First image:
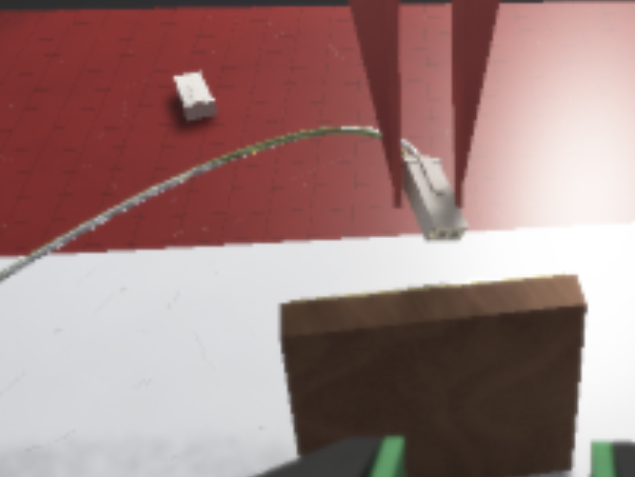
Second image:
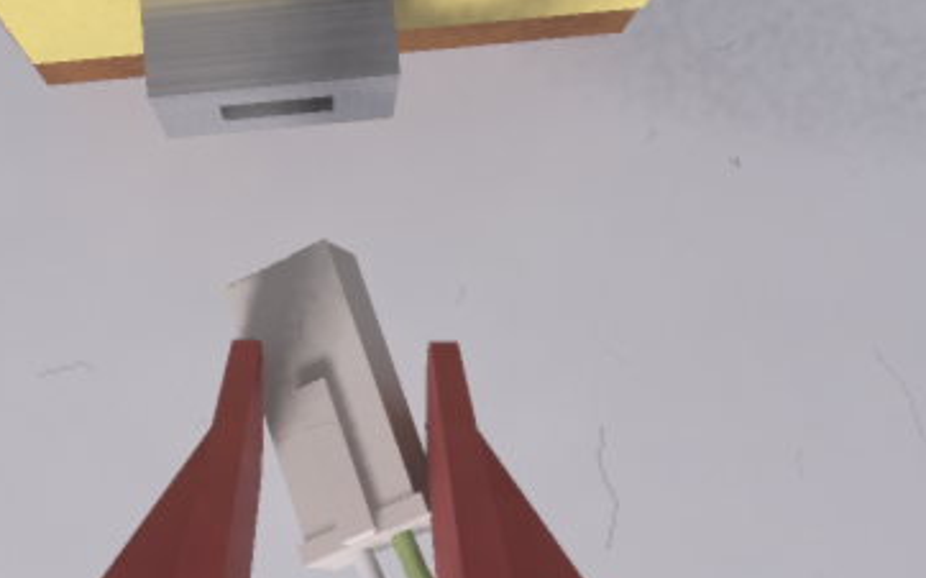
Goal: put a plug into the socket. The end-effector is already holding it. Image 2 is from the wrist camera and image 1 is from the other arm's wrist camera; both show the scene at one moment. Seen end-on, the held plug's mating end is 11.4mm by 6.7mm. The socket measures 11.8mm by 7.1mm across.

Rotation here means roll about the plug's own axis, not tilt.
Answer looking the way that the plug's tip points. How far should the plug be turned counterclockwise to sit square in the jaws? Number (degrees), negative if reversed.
-26.1

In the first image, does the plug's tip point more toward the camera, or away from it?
Toward

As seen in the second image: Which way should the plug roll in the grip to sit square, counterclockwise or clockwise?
Clockwise

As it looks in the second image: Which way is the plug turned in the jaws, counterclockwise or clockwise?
Counterclockwise
